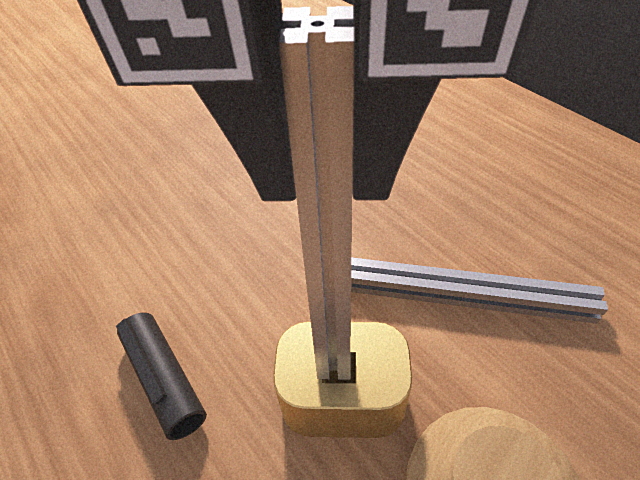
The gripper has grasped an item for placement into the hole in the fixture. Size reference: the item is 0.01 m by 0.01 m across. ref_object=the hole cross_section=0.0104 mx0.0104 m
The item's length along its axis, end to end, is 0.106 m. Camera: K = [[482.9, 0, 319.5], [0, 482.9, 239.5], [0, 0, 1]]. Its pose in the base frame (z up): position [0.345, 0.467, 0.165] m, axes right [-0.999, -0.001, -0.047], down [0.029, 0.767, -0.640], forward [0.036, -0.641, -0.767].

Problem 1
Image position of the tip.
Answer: (333, 363)
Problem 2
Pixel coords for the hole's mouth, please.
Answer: (339, 367)
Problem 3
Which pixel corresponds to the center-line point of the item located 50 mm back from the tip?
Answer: (329, 266)
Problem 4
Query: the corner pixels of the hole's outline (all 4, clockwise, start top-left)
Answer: (323, 351), (356, 352), (356, 383), (322, 383)
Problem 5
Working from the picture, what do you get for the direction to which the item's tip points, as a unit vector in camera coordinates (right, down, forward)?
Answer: [0.04, 0.64, 0.77]
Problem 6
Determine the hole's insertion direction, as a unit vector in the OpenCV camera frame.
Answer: [0.05, 0.64, 0.77]
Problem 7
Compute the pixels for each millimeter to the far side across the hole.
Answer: 3.0
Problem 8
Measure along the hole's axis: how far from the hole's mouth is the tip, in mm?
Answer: 0.7 mm
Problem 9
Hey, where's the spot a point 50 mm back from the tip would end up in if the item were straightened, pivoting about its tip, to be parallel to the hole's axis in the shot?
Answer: (328, 266)
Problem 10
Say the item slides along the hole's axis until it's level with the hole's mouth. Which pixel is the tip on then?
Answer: (333, 364)
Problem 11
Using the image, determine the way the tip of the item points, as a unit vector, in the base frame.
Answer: [0.00, 0.00, -1.00]
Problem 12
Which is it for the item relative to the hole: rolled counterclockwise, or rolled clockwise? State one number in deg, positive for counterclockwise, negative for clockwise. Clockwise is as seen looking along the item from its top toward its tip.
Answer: 0
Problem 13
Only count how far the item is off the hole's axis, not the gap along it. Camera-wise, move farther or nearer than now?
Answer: Nearer
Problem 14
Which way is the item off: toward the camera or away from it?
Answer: Away from the camera, 0.9 mm.
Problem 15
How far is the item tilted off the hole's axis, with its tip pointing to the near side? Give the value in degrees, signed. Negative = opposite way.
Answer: 0
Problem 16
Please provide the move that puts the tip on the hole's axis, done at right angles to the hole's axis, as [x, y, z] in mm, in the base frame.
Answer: [-1.7, 0.8, 0.0]
